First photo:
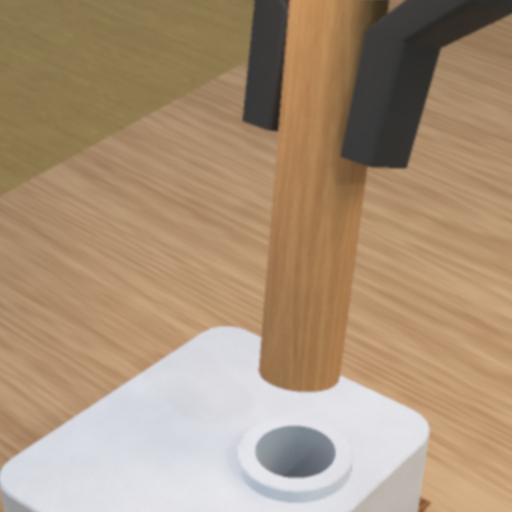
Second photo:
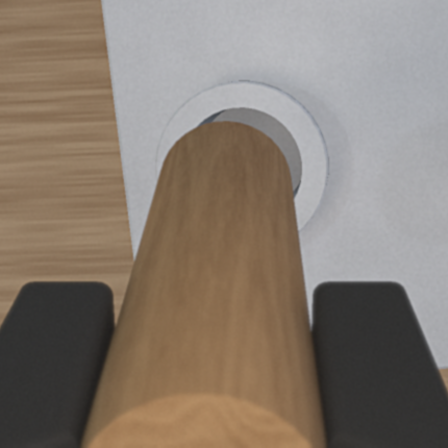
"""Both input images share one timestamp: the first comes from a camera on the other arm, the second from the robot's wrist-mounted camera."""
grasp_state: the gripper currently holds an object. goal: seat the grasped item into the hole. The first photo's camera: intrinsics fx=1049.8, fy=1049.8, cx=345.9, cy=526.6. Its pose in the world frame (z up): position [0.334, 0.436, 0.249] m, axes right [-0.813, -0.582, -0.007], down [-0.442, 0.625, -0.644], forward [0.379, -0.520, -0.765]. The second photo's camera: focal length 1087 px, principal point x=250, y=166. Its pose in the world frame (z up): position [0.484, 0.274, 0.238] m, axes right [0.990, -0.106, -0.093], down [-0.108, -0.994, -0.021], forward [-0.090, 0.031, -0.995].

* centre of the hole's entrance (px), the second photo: x=240, y=168
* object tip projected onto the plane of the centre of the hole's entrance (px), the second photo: x=240, y=170
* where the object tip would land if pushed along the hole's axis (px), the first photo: x=296, y=451
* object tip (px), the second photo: x=225, y=185
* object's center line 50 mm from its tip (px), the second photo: x=215, y=312
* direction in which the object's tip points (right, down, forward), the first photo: [-0.12, 0.83, 0.55]
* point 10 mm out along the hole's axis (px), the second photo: x=235, y=174
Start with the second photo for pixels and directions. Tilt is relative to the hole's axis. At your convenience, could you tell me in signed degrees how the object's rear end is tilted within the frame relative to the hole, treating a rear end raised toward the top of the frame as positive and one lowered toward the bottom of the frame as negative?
-11°
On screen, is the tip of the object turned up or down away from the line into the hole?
up
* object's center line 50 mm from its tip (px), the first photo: x=320, y=178
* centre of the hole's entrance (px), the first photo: x=295, y=451
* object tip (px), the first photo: x=299, y=373
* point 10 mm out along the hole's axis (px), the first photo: x=296, y=422
